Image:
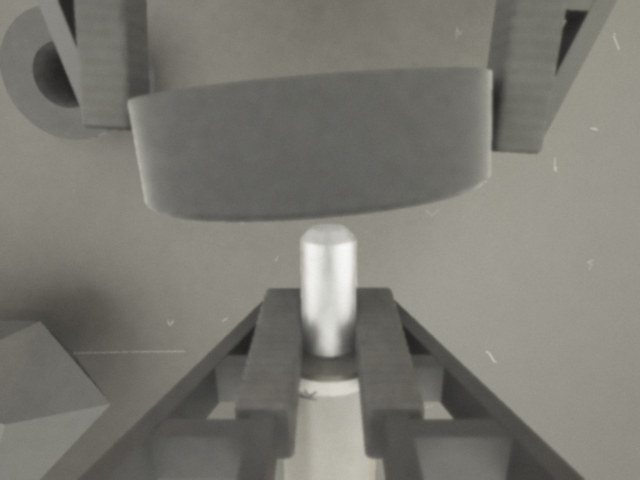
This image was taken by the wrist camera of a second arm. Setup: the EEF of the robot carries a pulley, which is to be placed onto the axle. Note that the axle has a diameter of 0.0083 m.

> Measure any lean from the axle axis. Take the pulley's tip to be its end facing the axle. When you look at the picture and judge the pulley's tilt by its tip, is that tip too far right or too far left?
The tip is too far right.
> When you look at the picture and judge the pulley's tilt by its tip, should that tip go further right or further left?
The tip should go further left.
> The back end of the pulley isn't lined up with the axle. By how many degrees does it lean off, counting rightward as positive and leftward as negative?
-4°
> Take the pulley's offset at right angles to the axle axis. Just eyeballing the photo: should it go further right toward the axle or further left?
It should go further right.
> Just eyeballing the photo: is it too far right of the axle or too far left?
It's too far left.
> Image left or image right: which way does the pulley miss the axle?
Image left
